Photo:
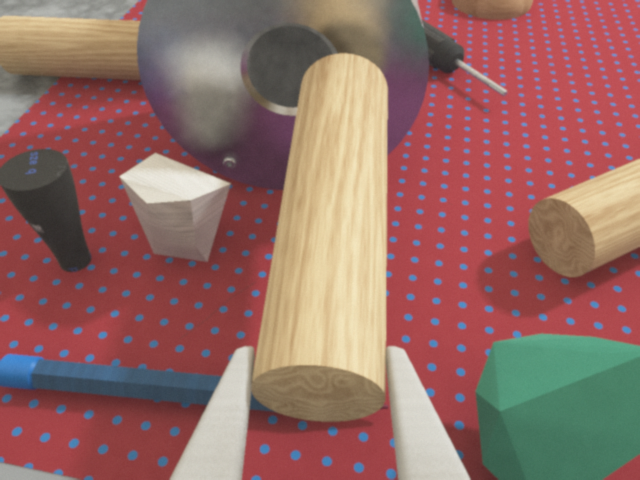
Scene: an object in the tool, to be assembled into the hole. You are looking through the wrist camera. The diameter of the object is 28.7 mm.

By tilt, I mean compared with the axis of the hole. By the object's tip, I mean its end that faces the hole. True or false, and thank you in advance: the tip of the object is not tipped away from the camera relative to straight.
True
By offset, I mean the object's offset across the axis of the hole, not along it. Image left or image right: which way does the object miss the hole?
Image right
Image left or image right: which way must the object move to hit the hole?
Image left
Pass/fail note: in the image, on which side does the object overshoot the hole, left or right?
Right
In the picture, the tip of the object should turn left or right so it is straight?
left
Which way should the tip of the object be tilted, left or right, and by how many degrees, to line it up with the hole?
Left, 3 degrees
